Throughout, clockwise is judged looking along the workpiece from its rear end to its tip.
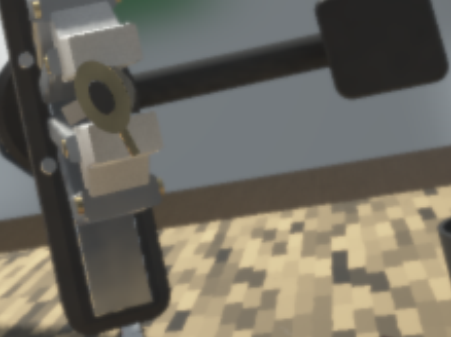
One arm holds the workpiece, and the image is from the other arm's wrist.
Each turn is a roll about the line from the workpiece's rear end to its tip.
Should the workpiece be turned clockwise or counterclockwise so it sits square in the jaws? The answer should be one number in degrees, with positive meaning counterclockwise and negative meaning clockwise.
16
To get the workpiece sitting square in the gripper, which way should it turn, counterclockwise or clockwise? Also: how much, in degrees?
Counterclockwise, 16°
